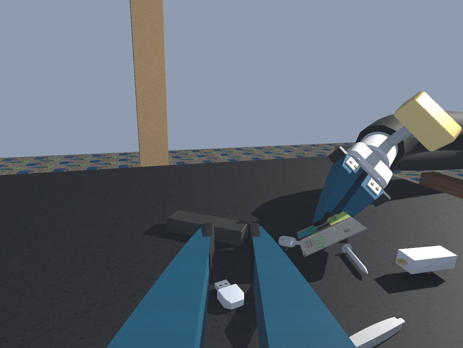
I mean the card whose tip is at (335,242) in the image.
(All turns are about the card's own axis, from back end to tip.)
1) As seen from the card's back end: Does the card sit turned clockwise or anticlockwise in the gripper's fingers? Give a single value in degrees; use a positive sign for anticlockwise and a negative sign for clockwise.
16
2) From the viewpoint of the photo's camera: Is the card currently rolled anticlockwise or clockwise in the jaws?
clockwise
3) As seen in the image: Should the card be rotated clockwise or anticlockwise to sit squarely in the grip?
anticlockwise
